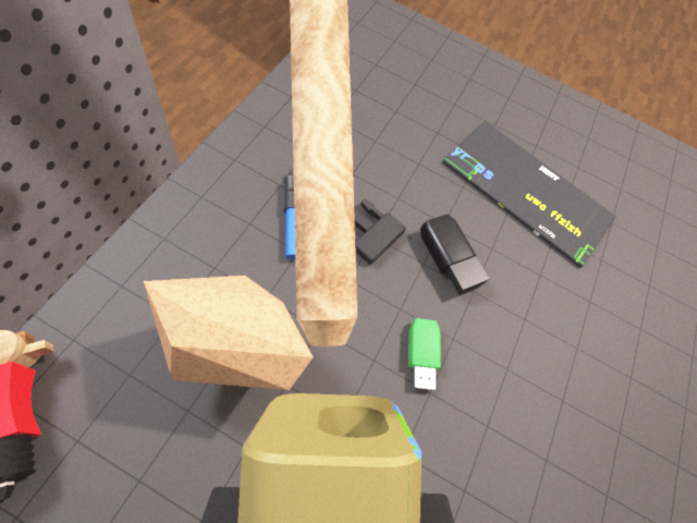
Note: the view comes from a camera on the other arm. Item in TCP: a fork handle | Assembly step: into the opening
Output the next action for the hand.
Tilt the fork handle's back end 4 degrees right, pivoting on its leading end. Move the fork handle 4.3 mm right and 2.2 mm to the far side. Then push it straight in.
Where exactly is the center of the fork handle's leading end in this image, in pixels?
(328, 342)
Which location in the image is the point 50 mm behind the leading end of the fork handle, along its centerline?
(320, 36)
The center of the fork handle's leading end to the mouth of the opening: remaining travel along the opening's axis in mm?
12.3 mm
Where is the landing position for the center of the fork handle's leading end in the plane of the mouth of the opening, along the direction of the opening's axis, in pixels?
(324, 422)
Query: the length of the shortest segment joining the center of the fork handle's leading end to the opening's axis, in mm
4.8 mm
